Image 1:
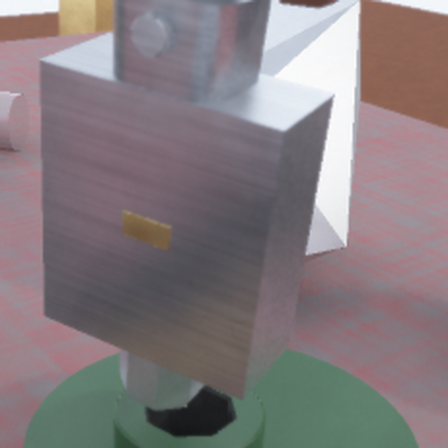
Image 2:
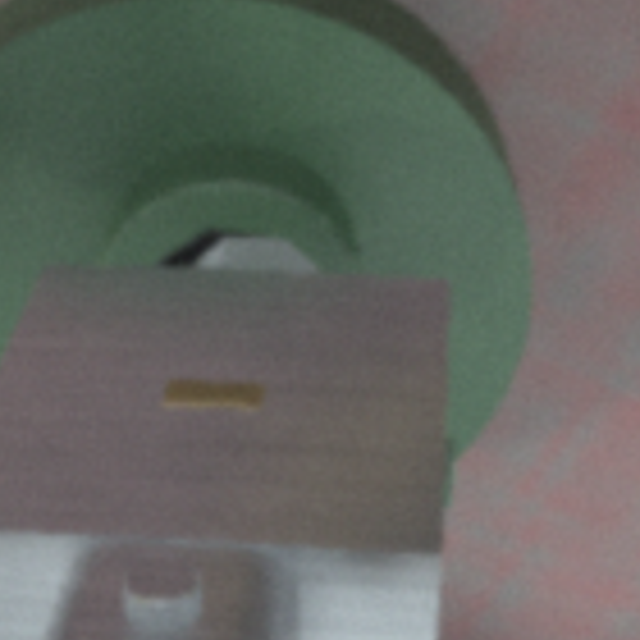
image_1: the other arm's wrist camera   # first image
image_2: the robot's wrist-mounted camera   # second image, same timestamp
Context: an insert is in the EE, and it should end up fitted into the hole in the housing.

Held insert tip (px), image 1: (161, 386)
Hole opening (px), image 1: (189, 409)
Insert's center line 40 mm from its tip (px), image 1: (185, 91)
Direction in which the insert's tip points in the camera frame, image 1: [-0.08, 0.82, 0.57]
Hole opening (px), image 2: (229, 298)
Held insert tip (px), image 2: (259, 291)
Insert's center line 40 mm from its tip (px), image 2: (186, 615)
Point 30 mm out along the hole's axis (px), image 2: (219, 537)
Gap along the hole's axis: 5 mm
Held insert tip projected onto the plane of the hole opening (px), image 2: (259, 259)
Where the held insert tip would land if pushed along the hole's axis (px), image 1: (161, 416)

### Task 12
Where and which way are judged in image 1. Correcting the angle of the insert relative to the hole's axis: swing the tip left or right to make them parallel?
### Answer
Right

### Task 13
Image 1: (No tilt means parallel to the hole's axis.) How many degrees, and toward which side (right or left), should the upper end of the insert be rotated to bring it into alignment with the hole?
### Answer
3° to the left

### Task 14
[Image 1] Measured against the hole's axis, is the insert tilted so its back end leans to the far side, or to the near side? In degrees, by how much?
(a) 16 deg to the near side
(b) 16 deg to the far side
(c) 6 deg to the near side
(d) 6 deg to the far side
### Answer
c

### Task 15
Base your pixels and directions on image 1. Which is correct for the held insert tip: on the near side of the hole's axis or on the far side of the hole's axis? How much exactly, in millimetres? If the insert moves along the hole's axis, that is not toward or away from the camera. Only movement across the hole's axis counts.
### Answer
Near side, 2 mm

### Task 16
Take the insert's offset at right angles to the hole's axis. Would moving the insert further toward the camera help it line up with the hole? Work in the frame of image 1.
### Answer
No

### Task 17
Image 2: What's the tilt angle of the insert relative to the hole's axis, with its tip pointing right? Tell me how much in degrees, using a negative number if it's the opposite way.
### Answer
6

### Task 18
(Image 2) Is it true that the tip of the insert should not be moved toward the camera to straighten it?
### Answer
No

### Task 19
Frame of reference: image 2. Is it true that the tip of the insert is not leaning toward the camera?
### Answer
Yes
